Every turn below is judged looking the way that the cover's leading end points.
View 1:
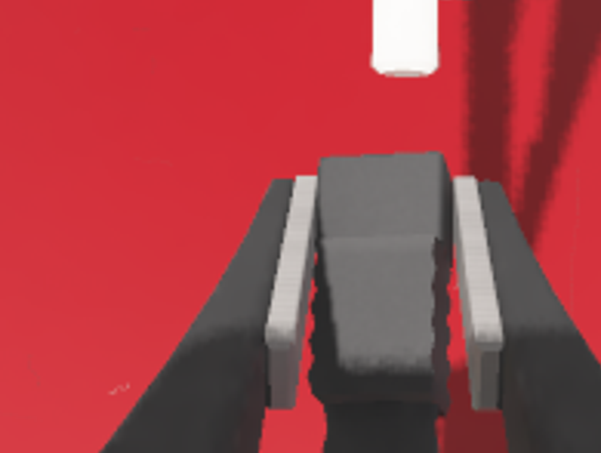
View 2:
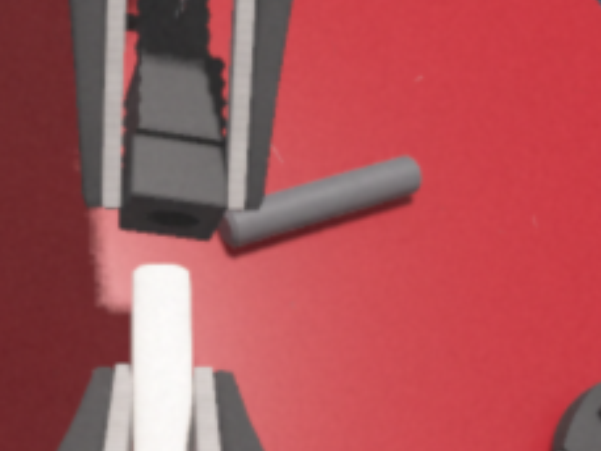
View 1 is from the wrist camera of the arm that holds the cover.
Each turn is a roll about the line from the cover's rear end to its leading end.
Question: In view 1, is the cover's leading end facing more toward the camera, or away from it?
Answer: Away
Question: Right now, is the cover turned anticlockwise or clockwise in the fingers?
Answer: Anticlockwise
